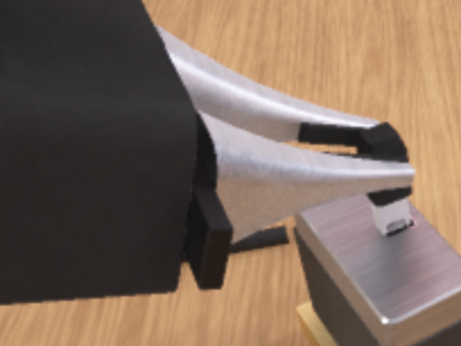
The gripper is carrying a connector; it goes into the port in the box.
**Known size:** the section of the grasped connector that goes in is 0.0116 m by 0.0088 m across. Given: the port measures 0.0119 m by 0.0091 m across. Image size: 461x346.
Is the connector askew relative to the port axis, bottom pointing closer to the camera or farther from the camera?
Closer

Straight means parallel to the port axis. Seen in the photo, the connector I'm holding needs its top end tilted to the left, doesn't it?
No

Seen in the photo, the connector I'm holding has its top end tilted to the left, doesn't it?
Yes

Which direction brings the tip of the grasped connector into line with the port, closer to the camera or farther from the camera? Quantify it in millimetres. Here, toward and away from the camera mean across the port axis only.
1.3 mm farther

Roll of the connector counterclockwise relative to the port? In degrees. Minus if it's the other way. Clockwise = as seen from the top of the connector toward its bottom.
-5

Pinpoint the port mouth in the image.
(397, 225)

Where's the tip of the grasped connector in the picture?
(393, 224)

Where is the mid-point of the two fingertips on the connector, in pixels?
(394, 152)

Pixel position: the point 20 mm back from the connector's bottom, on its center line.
(386, 181)

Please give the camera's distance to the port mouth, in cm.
24.4 cm

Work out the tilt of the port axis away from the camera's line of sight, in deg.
46

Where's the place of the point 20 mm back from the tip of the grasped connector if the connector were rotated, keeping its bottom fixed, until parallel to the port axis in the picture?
(389, 182)

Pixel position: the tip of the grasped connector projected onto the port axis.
(397, 221)

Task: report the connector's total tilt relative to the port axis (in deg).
4
